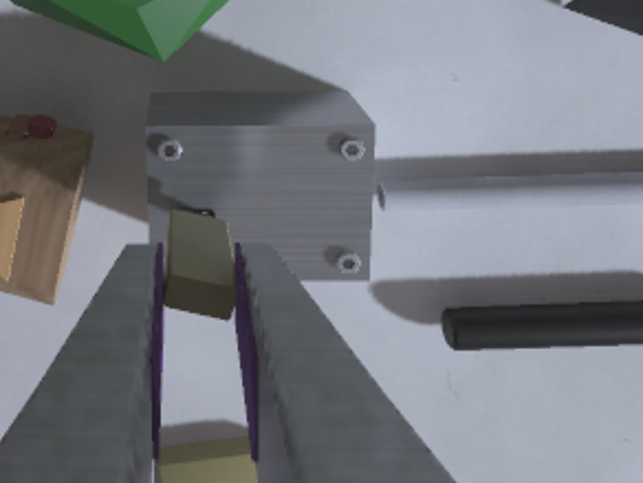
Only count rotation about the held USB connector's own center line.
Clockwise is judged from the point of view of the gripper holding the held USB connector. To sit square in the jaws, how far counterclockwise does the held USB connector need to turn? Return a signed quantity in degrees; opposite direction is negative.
12.4
